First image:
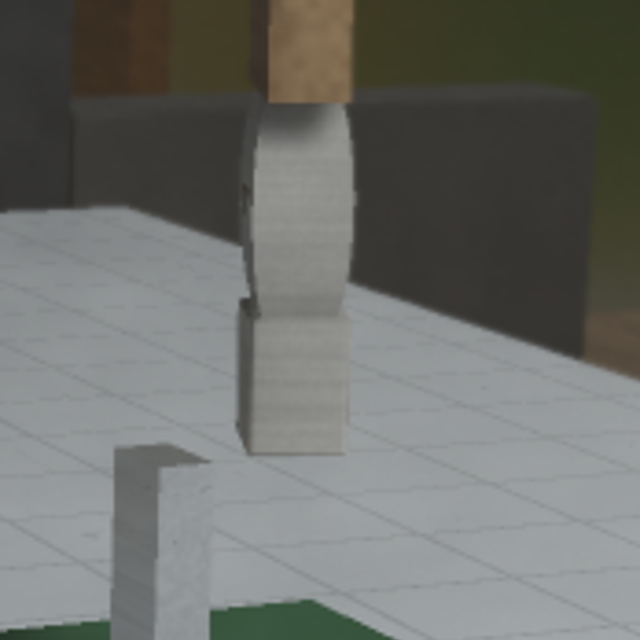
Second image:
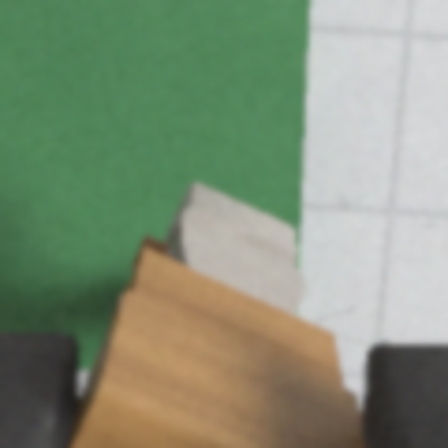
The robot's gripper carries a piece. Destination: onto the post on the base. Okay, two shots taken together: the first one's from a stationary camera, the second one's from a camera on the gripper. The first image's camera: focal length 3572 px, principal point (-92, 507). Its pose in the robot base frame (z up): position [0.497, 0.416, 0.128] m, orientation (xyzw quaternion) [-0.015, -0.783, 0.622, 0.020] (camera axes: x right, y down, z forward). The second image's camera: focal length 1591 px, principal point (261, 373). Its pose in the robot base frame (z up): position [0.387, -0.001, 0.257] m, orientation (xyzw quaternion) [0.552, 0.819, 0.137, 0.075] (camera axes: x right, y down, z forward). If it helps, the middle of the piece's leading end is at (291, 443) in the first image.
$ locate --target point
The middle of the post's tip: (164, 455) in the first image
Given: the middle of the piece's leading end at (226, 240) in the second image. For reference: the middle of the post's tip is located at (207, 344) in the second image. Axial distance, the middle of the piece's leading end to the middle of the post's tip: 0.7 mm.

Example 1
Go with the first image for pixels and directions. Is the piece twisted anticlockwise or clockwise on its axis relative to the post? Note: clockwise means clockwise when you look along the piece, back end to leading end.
Clockwise
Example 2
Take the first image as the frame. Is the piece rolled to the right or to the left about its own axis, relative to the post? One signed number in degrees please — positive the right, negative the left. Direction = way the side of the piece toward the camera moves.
-23
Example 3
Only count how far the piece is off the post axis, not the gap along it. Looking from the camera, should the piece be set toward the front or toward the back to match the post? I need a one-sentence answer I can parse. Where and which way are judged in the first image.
It should be set toward the front.
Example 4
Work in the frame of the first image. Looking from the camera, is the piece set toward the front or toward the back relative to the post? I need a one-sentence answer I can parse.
It is set toward the back.
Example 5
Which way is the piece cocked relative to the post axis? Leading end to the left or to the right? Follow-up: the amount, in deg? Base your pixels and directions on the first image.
Right, 1°
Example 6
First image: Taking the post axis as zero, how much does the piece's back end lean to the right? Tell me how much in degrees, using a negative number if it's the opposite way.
-1
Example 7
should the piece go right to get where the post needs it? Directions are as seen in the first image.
no
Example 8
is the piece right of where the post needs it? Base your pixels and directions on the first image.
yes
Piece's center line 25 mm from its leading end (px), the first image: (295, 226)
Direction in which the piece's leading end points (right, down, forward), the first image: [0.00, 0.98, 0.22]
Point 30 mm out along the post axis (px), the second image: (207, 415)
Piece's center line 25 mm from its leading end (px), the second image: (224, 289)
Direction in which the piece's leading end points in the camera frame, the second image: [-0.01, -0.32, 0.95]
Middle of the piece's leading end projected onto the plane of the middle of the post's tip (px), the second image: (226, 239)
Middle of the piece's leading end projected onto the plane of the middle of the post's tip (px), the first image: (290, 449)
